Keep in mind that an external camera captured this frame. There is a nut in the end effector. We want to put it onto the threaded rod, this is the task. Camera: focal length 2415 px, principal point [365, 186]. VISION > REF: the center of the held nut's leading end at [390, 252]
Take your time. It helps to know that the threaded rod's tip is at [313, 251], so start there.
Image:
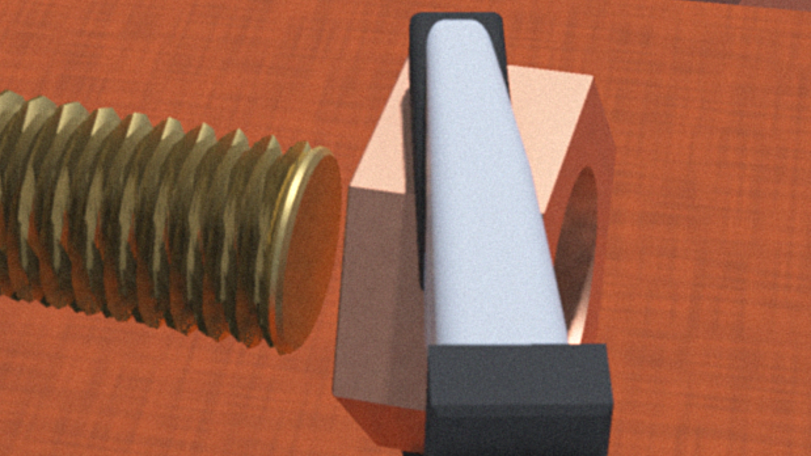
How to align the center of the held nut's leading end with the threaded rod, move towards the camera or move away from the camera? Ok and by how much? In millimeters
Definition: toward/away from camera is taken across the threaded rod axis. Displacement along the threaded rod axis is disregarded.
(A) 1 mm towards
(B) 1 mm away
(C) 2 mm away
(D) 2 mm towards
A
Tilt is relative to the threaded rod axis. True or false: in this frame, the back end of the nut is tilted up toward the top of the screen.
True
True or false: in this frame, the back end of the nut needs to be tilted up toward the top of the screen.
False
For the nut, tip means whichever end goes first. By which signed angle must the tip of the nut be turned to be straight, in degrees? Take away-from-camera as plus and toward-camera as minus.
-2°
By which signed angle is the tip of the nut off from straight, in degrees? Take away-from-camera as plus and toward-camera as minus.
+2°
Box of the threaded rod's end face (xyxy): [282, 154, 341, 348]
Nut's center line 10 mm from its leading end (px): [496, 268]
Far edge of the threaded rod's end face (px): [335, 255]
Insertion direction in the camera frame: [-0.96, -0.17, 0.22]
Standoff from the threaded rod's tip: 7 mm
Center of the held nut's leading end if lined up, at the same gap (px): [385, 265]
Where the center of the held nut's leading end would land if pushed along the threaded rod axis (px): [318, 238]
